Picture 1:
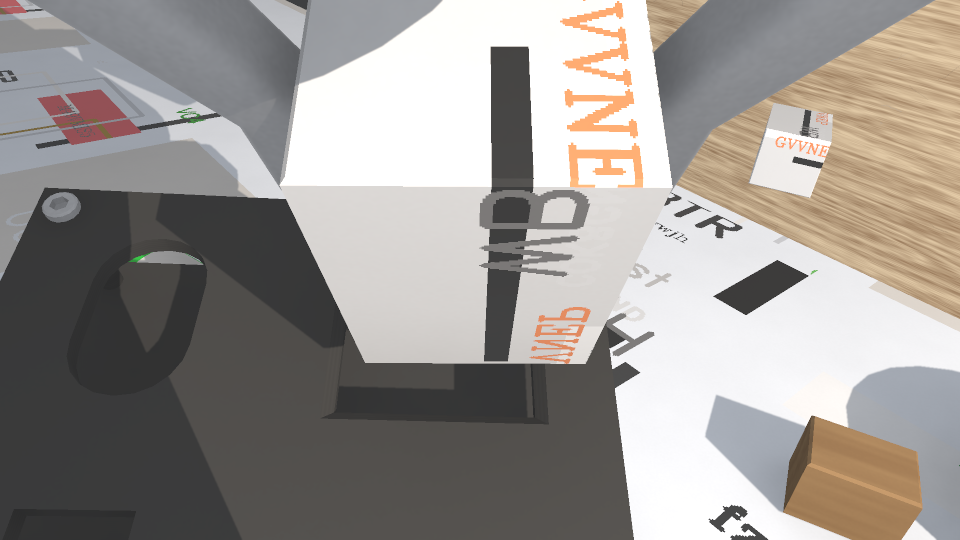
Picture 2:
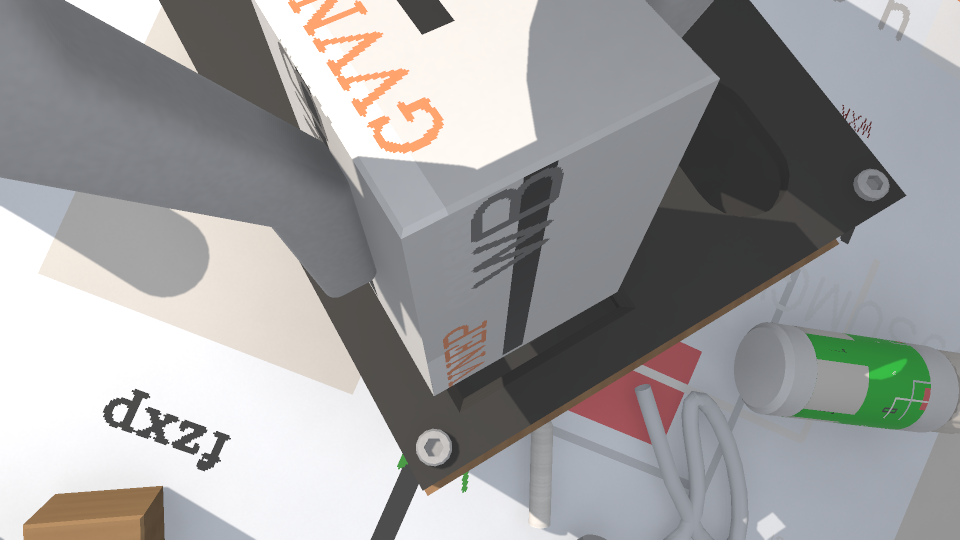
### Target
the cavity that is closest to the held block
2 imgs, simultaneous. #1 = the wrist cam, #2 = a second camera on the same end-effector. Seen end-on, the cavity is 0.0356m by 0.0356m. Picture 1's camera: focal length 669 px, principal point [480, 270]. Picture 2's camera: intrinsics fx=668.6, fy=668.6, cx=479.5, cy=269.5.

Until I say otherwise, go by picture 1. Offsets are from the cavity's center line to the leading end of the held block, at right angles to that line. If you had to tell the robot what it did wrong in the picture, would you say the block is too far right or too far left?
I'd say it's too far right.
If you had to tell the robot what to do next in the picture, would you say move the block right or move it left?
I'd say move it left.
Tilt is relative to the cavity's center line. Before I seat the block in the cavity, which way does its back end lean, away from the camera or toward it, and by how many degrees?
Toward the camera, by 9.1 degrees.
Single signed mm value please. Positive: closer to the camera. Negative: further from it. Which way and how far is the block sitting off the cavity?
-0.7
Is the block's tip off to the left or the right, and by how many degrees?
The right, 3.6°
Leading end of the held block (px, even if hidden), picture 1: [475, 265]
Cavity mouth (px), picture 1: [439, 321]
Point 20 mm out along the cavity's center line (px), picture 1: [442, 261]
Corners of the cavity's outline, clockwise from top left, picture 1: [353, 242], [527, 250], [536, 413], [332, 407]
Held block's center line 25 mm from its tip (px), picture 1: [476, 184]
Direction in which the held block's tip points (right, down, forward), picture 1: [-0.01, 0.43, 0.90]
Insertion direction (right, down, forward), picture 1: [-0.08, 0.56, 0.82]
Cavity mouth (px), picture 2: [496, 272]
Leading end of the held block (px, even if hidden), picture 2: [474, 259]
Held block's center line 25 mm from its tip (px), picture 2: [474, 177]
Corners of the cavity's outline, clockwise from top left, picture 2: [373, 240], [526, 158], [621, 304], [463, 397]
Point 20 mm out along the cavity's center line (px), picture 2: [502, 240]
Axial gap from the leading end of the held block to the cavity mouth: 1.88 cm
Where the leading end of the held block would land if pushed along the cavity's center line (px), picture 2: [472, 287]
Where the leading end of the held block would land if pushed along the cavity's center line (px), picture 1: [468, 321]
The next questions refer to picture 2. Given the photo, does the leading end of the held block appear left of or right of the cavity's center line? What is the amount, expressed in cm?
0.43 cm left
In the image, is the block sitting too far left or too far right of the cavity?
Left
